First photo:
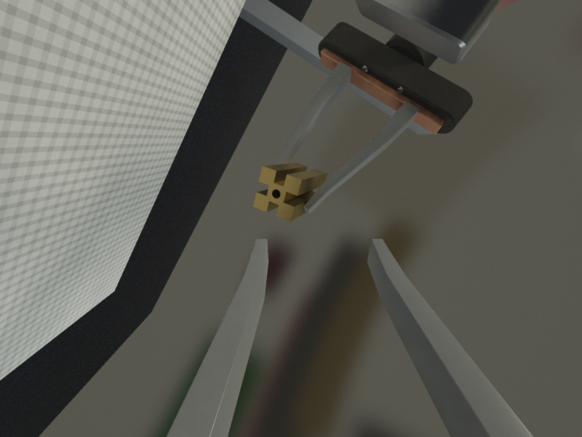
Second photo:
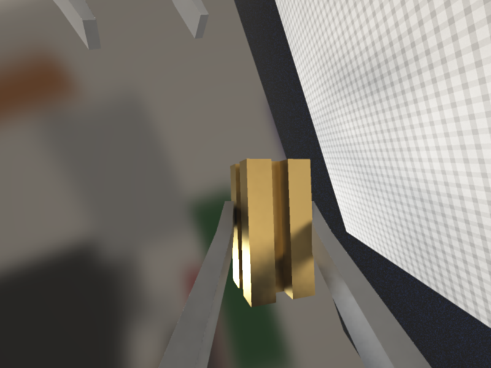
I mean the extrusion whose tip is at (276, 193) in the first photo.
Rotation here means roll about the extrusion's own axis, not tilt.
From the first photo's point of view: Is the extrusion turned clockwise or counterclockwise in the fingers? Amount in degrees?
counterclockwise, 17°
